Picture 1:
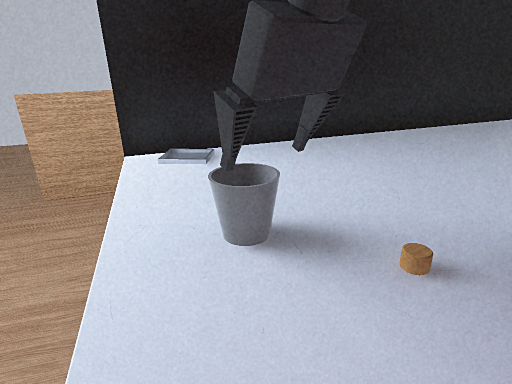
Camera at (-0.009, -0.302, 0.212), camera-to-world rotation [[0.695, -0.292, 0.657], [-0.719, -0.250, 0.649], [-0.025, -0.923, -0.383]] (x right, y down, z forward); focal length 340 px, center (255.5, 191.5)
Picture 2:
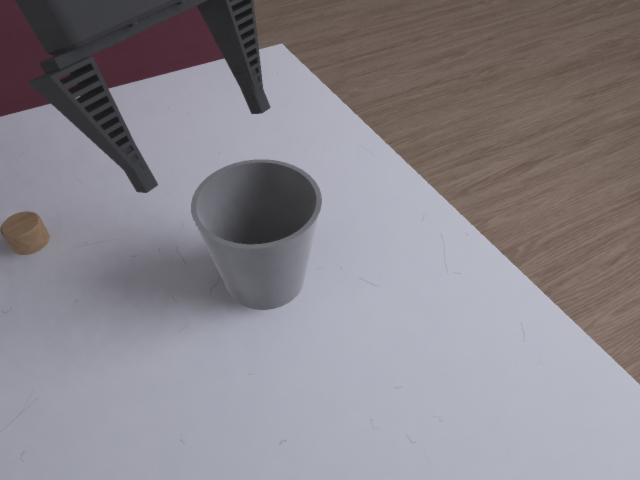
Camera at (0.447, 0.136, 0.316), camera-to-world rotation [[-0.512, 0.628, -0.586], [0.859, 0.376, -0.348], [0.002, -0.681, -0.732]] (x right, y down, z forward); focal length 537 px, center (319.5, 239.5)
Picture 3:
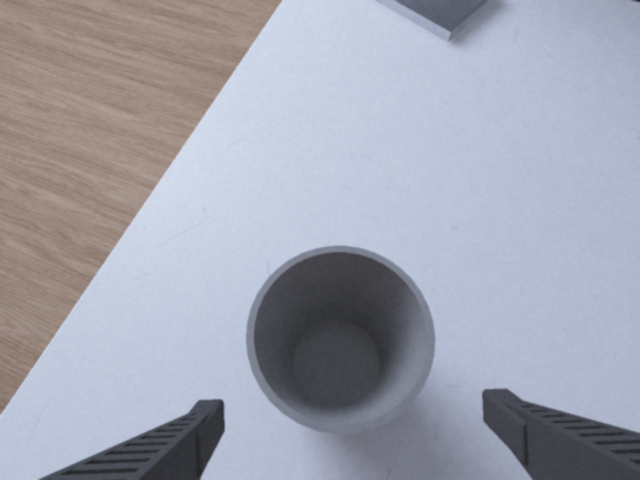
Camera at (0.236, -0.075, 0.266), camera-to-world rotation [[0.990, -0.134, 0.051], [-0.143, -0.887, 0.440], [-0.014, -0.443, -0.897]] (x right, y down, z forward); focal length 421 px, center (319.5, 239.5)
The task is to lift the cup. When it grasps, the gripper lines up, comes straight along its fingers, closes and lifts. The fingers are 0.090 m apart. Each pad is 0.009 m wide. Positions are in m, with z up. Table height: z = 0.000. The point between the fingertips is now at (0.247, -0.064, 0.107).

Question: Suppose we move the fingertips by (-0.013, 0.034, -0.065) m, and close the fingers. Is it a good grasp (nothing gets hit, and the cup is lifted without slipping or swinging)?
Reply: No

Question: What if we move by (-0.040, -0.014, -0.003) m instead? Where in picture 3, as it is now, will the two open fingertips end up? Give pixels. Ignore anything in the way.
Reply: (111, 479) and (378, 469)

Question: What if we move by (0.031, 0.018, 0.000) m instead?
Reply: (305, 352) and (546, 343)
